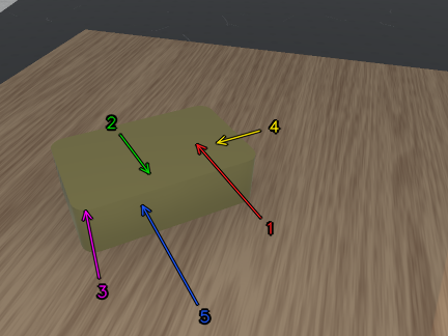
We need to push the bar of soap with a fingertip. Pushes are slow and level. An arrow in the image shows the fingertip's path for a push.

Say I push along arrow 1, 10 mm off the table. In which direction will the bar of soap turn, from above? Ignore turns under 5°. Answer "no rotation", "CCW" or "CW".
CCW
